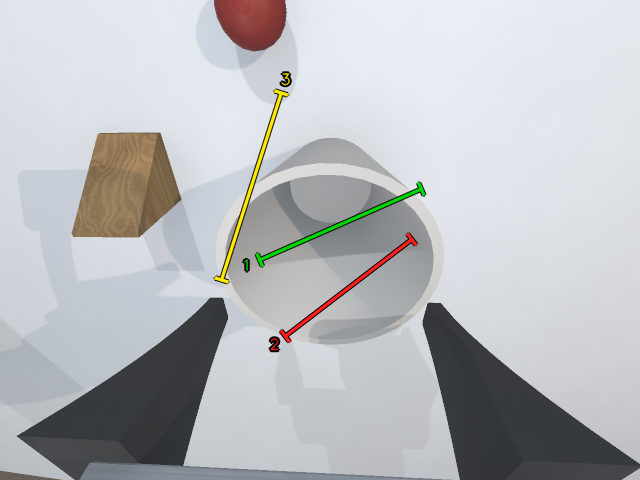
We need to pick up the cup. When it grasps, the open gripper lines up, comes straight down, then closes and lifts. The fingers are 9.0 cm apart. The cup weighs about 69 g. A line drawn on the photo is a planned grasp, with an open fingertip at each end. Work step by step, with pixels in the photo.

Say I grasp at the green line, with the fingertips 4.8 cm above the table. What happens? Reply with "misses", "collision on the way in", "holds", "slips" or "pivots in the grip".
Open fingertips: (259, 259) and (421, 189)
Way in: clear.
The fingers overlap it by 4.0 cm from their tips.
Width at the pads: 8.1 cm
Once gripped, the pads press on it head-on.
Weight: about 69 g
Center of mass: (329, 214), 0.4 cm horizontally from the middle of where it's gripped
The pads can hold that.
Answer: holds
